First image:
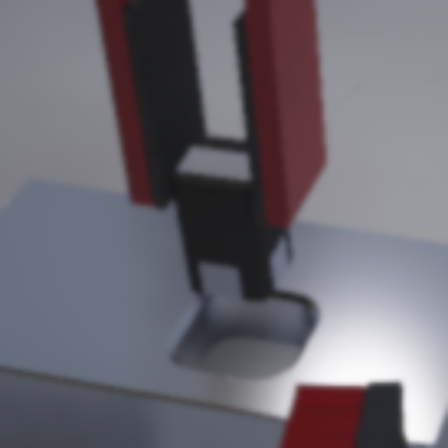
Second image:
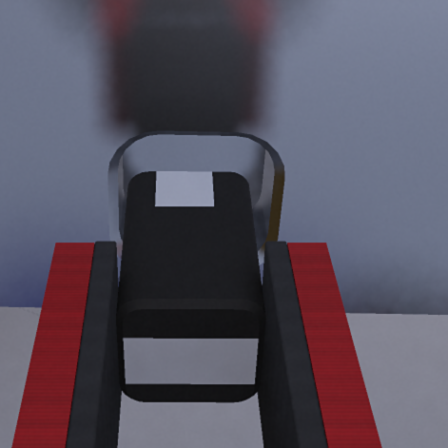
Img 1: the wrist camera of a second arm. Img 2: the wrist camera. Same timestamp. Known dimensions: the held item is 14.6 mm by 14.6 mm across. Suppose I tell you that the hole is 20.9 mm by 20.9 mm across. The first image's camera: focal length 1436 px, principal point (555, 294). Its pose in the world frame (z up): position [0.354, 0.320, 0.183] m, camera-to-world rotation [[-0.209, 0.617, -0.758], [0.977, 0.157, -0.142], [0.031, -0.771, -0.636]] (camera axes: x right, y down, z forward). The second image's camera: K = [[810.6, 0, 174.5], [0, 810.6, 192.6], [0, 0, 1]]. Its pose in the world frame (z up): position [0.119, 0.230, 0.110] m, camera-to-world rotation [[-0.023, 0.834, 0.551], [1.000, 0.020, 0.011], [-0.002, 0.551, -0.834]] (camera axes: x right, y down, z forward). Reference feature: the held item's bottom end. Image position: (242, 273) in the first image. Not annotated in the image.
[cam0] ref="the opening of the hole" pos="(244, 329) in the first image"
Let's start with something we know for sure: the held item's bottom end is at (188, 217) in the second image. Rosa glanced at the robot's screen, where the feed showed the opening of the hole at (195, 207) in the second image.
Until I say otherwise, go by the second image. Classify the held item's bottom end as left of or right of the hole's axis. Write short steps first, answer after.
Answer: Tip at (188, 217), hole at (195, 207)
Gap along the axis ≈ 8.7 mm
Pushed straight in, it lands at (187, 179)
Its miss has a component of 7.0 px left
Scale that way ≈ 7.48 px/mm
Offset = 7.0 / 7.48 = 0.9 mm
Answer: left
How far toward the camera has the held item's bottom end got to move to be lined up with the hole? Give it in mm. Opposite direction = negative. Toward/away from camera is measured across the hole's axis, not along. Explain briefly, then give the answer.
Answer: The second image: tip at (188, 217), hole at (195, 207)
The first image: tip at (242, 273), hole at (244, 329)
Let g be the gap along the axis, d the offset away from the second image's camera, and s the offset to the right in the second image
s ≈ -0.9 mm
In the second image it looks 1.3 mm out along the axis: 0.57 g + 0.82 d + 0.01 s = 1.3
In the first image it looks 9.5 mm out along the axis: 0.76 g - 0.59 d - 0.26 s = 9.5
Solving: g = 8.7 mm, d = -4.5 mm
Answer: -4.5
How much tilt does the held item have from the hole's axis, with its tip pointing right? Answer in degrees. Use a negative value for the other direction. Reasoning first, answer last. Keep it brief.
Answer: Tip at (188, 217)
20 mm back along its center line: (190, 333)
If it were straight, that would be at (190, 329)
The difference has a component of 0.5 px left
At about 9.71 px/mm, that's 0.5 / 9.71 = 0.1 mm
Its tail end leans asin(0.1 / 20) = 0° that way
Answer: 0
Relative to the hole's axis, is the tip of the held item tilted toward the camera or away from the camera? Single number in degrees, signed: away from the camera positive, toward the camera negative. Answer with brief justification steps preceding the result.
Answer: If it were straight, the held item would be seen about 35° from end-on
It's seen about 37° from end-on
Its tail end leans 37 - 35 = 2° away from the camera, so its tip points toward the camera
Answer: -2
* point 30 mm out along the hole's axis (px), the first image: (224, 187)
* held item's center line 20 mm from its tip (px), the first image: (227, 179)
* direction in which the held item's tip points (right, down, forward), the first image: [-0.02, 0.75, 0.66]
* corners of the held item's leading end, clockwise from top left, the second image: (133, 173), (244, 173), (239, 259), (136, 258)
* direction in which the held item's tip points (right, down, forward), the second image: [0.00, -0.57, 0.82]
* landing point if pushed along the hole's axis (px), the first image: (247, 312)
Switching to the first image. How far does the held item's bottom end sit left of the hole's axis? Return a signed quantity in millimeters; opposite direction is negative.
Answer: -0.9
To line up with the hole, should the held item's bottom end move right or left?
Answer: left
